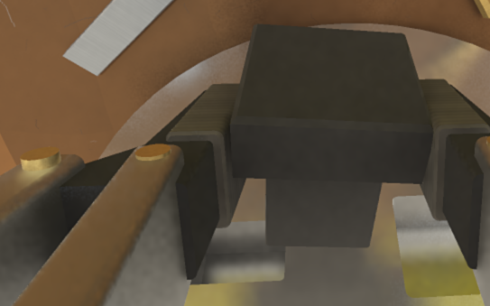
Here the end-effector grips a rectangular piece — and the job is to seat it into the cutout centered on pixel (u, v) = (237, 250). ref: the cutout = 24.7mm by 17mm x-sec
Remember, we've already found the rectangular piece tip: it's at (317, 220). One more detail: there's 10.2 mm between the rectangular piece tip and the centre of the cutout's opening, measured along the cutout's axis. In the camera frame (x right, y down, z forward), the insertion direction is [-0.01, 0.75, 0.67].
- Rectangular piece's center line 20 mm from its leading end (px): (323, 162)
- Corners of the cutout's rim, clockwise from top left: (195, 223), (286, 219), (284, 280), (182, 285)
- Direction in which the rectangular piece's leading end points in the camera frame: [-0.10, 0.82, 0.56]
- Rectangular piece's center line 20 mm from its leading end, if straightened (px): (314, 170)
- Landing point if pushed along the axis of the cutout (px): (319, 242)

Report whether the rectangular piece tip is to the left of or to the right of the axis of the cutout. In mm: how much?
21 mm right

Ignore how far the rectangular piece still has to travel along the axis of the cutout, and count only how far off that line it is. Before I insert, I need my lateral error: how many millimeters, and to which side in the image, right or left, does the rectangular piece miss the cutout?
21 mm, right

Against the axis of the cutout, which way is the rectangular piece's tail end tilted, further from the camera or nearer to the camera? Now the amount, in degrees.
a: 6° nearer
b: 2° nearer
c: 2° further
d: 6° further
d

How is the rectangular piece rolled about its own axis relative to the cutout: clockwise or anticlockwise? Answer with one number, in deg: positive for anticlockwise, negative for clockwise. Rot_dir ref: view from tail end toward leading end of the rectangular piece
-1

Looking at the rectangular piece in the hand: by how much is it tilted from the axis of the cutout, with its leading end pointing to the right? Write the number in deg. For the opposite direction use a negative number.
-7

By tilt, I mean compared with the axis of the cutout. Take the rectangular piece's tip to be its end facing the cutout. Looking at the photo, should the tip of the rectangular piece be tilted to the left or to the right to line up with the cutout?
To the right.
